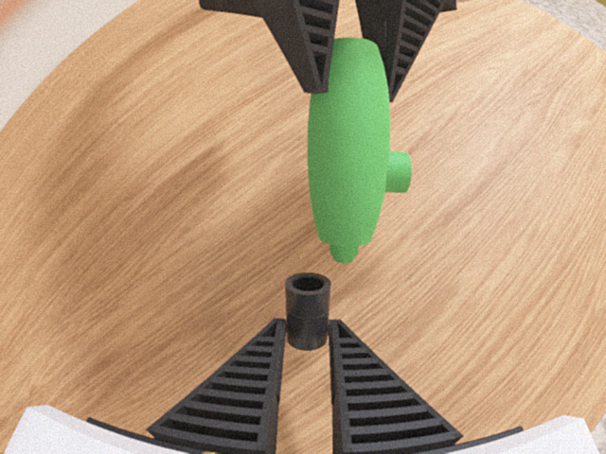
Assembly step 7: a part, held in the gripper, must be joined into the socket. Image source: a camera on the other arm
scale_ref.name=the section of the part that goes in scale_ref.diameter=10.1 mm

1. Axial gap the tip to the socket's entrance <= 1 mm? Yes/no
No

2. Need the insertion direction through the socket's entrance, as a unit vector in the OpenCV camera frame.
[-0.01, 0.95, 0.32]

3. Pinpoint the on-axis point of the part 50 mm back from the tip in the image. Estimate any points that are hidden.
(349, 112)

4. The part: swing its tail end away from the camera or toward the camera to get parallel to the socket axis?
Toward

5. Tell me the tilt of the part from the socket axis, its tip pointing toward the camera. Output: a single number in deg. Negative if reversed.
3

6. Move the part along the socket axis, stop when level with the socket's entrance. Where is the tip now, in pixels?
(342, 273)

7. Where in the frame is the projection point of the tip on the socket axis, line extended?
(308, 268)

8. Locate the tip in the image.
(343, 259)

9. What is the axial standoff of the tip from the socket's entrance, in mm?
5 mm

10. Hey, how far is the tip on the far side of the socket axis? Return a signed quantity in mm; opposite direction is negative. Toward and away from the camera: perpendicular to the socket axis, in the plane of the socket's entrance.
8
